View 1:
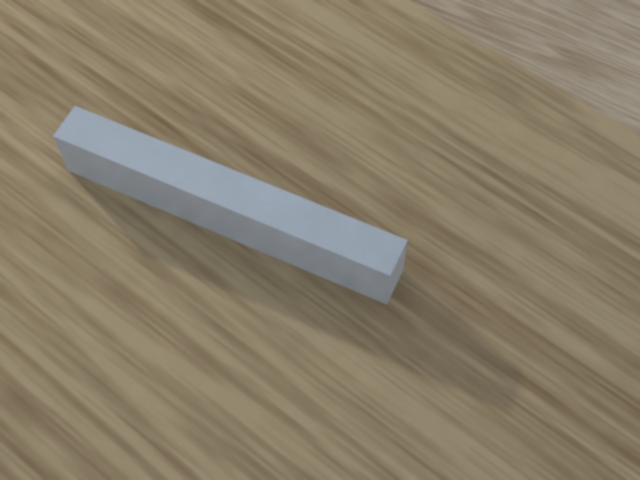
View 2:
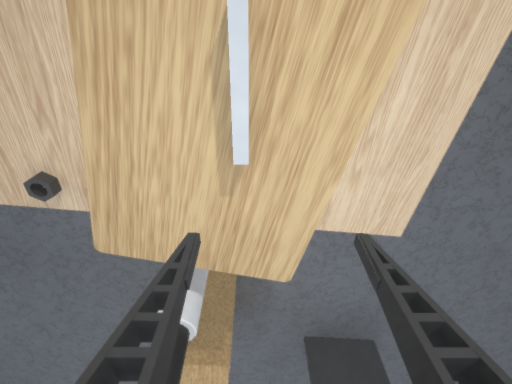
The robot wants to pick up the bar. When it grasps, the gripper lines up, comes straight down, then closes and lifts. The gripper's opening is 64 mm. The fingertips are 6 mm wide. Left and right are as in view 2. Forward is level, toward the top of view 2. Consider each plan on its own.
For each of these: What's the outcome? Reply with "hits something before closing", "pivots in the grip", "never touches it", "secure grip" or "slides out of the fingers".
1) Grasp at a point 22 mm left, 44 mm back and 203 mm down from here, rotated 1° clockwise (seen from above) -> secure grip
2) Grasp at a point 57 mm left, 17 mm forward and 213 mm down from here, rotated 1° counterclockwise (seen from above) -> hits something before closing
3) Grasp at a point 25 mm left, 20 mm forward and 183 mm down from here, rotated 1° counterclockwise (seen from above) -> never touches it
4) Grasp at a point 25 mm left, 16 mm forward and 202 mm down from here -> secure grip
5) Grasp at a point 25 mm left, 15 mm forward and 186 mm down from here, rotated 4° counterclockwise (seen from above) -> never touches it
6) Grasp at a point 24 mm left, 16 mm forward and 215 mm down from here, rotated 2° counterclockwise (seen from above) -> secure grip
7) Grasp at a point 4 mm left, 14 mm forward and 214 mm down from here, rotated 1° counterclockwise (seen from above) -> secure grip
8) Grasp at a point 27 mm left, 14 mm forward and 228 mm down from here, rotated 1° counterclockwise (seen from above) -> hits something before closing
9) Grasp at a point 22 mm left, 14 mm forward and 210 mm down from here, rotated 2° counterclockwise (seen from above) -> secure grip
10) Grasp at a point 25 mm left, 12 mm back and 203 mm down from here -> secure grip
